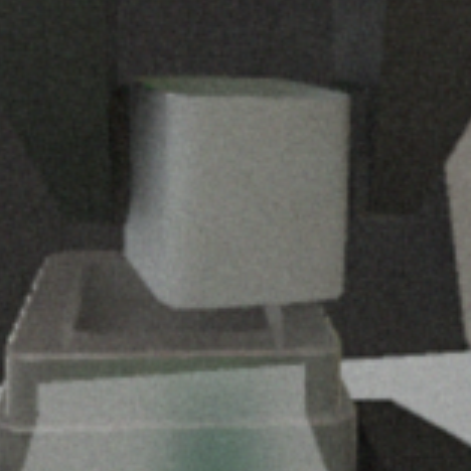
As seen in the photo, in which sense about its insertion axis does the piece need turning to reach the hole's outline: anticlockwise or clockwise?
clockwise
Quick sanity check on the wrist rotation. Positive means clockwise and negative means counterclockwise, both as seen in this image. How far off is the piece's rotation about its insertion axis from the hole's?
-16°
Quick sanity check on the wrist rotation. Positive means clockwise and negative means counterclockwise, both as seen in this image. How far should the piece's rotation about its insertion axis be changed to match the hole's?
16°
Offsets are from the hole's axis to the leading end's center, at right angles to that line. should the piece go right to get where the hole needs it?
no
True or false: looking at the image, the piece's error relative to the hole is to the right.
True
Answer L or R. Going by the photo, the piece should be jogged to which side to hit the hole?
L
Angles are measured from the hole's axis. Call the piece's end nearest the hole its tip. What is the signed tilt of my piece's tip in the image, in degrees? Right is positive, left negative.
-3°
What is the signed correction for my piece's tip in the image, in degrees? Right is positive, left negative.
3°
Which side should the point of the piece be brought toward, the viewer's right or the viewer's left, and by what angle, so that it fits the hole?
The viewer's right, 3°
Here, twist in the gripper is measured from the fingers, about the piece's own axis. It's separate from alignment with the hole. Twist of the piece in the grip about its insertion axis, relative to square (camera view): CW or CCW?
CCW
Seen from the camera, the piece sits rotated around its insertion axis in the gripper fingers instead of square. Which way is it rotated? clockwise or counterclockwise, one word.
counterclockwise
